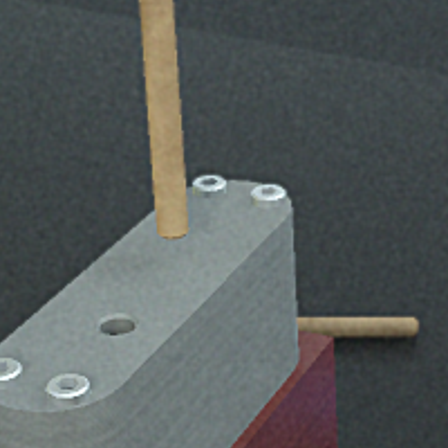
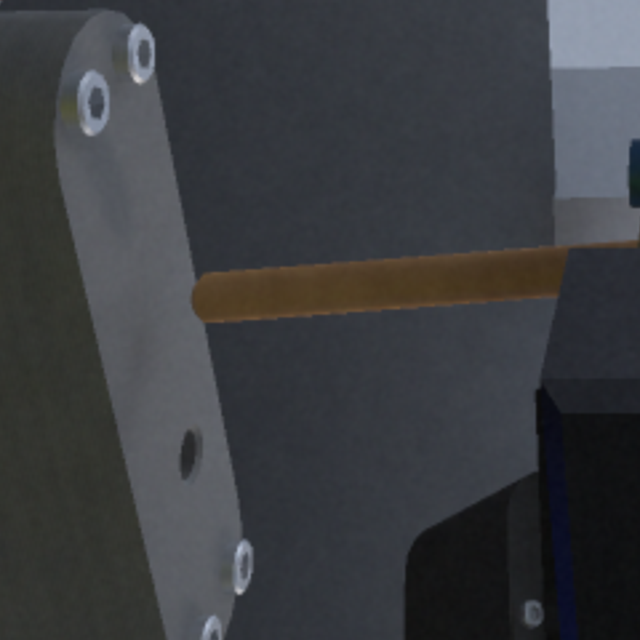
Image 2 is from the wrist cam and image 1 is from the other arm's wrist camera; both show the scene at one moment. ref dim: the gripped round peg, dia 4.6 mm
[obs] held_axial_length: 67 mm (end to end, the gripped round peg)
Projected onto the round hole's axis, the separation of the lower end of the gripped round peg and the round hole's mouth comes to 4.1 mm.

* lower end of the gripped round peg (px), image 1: (173, 236)
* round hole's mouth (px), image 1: (116, 323)
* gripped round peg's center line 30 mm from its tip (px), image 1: (158, 34)
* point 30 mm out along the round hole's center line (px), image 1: (97, 119)
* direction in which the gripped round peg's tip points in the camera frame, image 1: [0.09, 0.96, 0.27]
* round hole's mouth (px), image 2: (191, 454)
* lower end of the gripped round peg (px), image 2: (198, 298)
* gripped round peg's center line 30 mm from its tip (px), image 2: (515, 274)
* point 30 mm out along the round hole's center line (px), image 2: (493, 444)
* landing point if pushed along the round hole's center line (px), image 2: (154, 300)
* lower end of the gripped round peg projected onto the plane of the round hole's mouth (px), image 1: (175, 261)
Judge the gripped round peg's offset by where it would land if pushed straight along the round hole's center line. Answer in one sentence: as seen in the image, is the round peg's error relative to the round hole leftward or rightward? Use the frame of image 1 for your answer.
Its error is rightward.
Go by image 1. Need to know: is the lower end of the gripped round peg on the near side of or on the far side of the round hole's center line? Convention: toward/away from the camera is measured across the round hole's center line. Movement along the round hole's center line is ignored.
far side
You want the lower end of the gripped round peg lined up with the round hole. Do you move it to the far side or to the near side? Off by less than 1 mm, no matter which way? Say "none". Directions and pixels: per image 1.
near side
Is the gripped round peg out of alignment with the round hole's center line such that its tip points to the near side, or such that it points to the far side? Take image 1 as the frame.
near side
